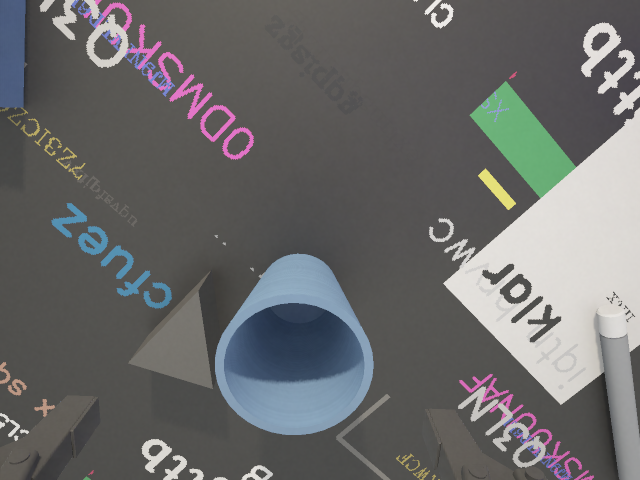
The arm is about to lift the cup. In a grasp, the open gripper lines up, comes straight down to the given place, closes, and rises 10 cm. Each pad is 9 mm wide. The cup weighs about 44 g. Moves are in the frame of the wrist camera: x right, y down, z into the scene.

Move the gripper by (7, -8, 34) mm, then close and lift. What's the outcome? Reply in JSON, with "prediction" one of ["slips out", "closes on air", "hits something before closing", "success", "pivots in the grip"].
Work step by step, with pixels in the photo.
Open fingertips: (159, 356) and (421, 366)
Their height above the table: 75 mm
Way in: clear.
The fingers overlap it by 5 mm from their tips.
Width at the pads: 60 mm
Once gripped, the pads press on it head-on.
Weight: about 44 g
Center of mass: (297, 320), 0 mm horizontally from the middle of where it's gripped
The pads can hold that.
Answer: {"prediction": "success"}

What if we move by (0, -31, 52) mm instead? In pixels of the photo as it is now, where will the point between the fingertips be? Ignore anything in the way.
(278, 299)
